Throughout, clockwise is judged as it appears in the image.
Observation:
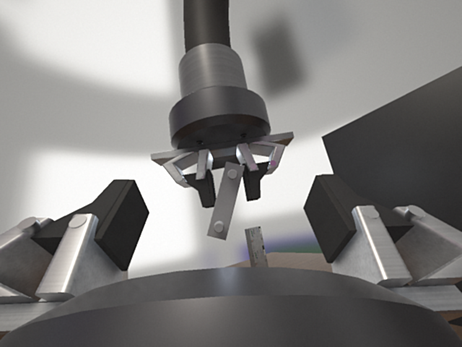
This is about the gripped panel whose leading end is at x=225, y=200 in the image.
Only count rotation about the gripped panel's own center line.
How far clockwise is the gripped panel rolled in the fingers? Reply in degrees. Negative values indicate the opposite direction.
+23.7
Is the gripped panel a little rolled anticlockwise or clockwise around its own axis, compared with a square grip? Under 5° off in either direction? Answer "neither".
clockwise
